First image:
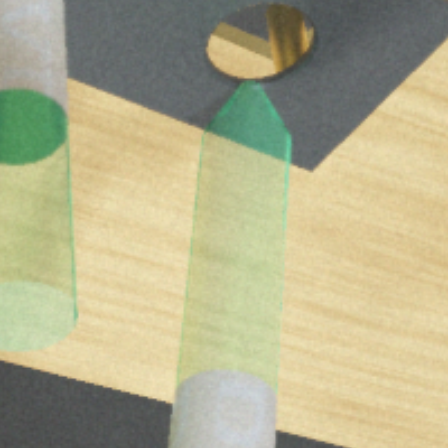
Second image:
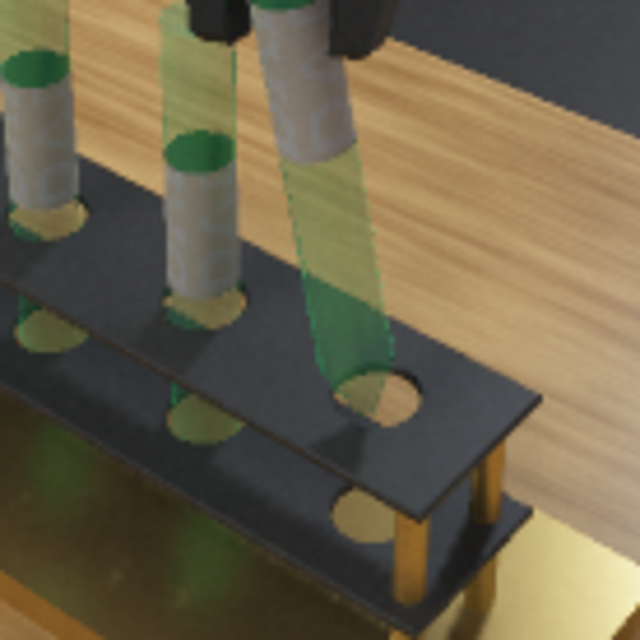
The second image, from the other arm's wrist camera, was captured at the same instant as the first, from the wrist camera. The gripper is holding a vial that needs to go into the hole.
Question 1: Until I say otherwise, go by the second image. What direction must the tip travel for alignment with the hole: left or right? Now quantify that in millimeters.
right, 1.6 mm
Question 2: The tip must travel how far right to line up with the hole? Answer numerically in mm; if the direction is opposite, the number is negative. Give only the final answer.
1.6
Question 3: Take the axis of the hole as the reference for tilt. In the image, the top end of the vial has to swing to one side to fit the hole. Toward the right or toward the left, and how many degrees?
Toward the right, 9°
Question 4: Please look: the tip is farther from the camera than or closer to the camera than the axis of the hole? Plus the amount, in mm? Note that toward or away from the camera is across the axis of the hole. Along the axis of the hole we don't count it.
closer, 5.0 mm
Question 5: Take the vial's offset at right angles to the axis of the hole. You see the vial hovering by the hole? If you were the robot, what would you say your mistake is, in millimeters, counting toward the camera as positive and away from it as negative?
+5.0 mm
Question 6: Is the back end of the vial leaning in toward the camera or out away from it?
away
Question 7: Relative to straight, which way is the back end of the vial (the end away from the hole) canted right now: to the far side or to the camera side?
Far side
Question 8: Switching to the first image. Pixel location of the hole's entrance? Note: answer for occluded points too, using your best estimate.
(260, 47)
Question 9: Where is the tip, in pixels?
(249, 88)
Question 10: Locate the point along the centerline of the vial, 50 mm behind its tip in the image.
(223, 418)
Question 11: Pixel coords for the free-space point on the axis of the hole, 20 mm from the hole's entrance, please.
(280, 170)
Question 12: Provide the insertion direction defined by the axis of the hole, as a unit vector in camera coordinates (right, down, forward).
[0.00, -0.85, 0.52]
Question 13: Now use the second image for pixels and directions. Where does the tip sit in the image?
(365, 410)
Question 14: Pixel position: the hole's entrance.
(377, 394)
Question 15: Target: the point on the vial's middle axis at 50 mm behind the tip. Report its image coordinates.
(314, 126)
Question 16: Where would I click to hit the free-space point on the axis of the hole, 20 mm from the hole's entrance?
(380, 290)
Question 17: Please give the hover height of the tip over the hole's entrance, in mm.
1.5 mm
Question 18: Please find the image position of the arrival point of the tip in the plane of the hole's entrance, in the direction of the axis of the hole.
(365, 418)
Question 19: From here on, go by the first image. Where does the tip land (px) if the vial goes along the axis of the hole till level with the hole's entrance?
(248, 80)
